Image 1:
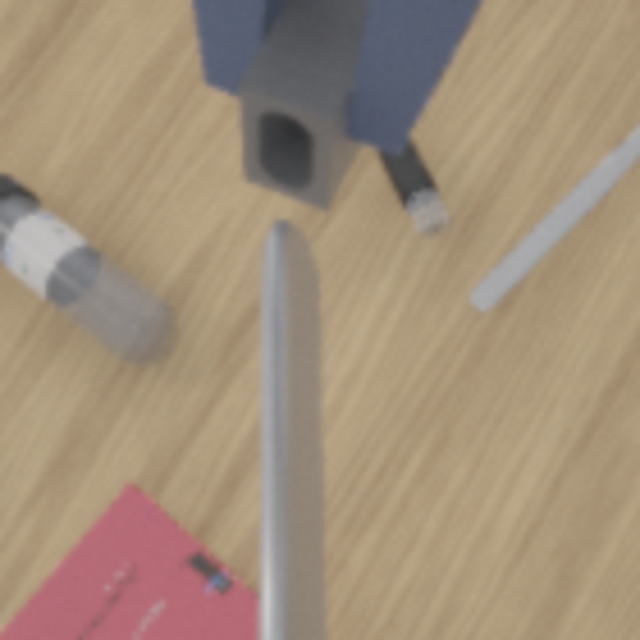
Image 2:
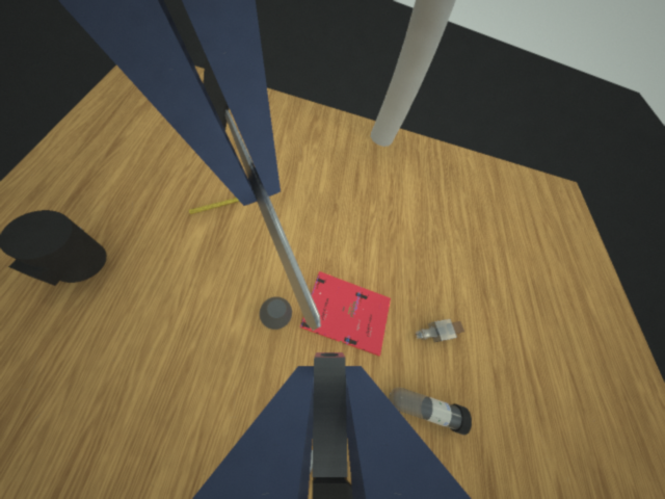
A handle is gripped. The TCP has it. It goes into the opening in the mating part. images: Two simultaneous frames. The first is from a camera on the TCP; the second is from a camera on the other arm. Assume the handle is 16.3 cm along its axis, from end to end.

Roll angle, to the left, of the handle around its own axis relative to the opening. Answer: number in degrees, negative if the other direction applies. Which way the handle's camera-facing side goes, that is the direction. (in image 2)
-28.7
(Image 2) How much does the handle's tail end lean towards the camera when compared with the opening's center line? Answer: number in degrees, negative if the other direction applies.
-1.7
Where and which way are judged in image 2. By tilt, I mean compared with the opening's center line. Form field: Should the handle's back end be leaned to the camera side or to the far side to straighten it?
The back end should be leaned 1.7° to the camera side.
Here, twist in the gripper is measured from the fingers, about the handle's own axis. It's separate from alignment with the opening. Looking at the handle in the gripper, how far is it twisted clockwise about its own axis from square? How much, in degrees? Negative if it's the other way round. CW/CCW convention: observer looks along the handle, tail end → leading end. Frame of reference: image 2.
-28.7
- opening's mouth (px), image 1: (285, 152)
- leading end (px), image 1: (291, 231)
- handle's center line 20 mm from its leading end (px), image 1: (292, 397)
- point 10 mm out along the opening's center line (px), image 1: (249, 219)
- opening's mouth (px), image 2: (329, 354)
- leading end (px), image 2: (316, 328)
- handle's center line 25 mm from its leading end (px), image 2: (293, 273)
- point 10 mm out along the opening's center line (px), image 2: (329, 328)
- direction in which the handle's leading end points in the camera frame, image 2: [0.41, 0.86, -0.29]
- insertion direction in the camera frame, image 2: [0.00, 0.96, -0.30]
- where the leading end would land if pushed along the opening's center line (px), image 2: (316, 354)
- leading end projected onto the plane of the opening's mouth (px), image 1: (326, 163)
